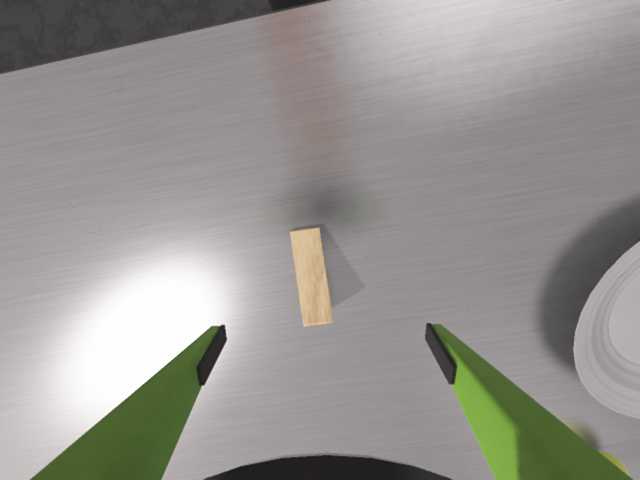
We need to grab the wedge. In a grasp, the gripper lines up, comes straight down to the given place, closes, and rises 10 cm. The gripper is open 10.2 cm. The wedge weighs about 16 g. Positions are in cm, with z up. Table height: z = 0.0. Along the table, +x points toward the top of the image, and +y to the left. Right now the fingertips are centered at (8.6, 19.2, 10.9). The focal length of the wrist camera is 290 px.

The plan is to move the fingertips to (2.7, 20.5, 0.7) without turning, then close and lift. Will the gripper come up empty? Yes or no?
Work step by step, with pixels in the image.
Open fingertips: (254, 319) and (366, 318)
Their height above the table: 0.7 cm
Way in: clear.
The fingers overlap it by 1.7 cm from their tips.
They only catch its edge, so the first finger pushes it aside.
Answer: Yes
